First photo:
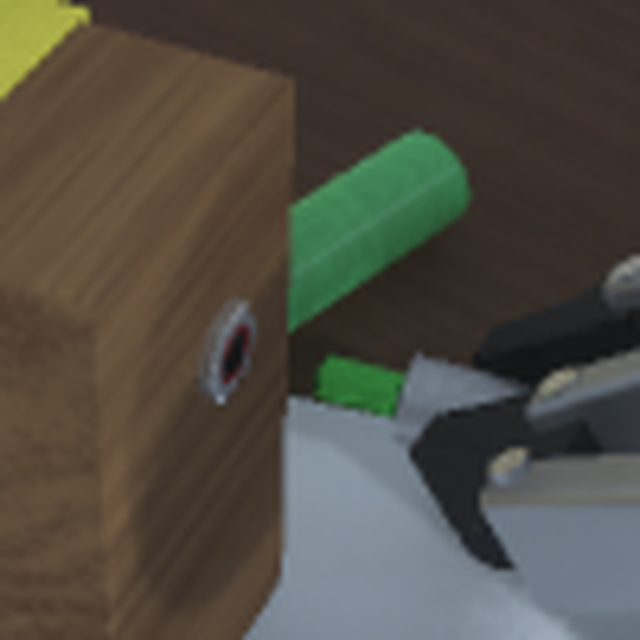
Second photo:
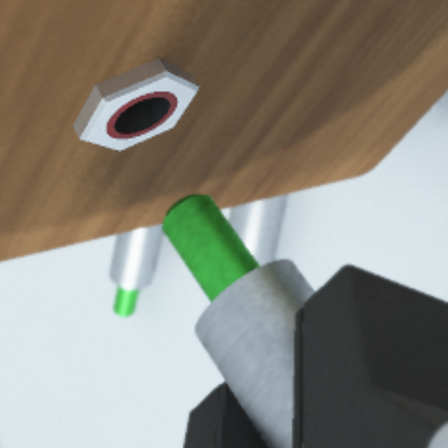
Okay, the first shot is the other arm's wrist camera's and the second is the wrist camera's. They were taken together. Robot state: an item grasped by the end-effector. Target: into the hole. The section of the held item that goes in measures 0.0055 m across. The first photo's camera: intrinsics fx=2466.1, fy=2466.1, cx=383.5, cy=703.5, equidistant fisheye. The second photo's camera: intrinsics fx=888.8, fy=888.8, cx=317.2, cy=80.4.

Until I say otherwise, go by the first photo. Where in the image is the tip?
[318, 375]

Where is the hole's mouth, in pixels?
[235, 353]

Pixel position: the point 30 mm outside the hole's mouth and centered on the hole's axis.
[465, 428]

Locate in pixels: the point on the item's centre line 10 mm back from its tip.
[399, 396]

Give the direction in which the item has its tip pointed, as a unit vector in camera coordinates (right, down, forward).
[-0.96, -0.27, 0.12]

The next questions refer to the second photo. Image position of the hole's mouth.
[142, 115]

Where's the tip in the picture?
[182, 207]

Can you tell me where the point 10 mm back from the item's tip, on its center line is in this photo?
[239, 290]

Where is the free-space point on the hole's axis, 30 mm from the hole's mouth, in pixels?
[283, 385]

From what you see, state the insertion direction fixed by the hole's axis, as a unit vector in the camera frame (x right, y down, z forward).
[-0.49, -0.77, 0.41]

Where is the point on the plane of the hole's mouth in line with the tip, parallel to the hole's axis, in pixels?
[135, 116]

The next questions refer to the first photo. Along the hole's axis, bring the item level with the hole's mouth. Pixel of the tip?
[235, 348]

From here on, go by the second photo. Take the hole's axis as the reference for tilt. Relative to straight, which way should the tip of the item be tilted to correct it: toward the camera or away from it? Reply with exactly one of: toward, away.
toward

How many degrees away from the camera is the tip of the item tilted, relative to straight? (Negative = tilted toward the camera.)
4°

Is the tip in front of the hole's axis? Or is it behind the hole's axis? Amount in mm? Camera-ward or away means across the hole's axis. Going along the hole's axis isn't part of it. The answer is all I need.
in front, 0.4 mm

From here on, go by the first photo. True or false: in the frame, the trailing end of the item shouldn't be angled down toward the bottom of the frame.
False

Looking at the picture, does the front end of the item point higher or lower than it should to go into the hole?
lower
